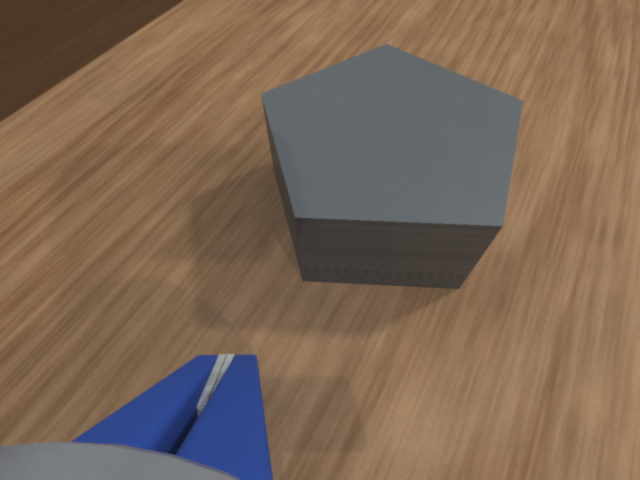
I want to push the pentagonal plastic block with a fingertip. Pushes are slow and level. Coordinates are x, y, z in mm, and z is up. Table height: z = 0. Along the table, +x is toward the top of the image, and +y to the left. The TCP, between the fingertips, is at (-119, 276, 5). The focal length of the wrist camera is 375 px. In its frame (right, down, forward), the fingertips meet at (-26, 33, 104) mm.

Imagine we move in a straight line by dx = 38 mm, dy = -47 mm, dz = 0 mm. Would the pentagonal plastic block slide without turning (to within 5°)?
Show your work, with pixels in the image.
The push goes from (227, 360) to (384, 244).
In the image, it goes mostly right.
The center of mass is at (384, 167). Projected to the push's height, it's at (379, 192).
The push's line passes below the center of mass.
Pushing right, below the center of mass, turns it counterclockwise.
Answer: No

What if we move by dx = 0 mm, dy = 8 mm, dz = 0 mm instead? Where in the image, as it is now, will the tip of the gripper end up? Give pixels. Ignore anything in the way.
(199, 359)
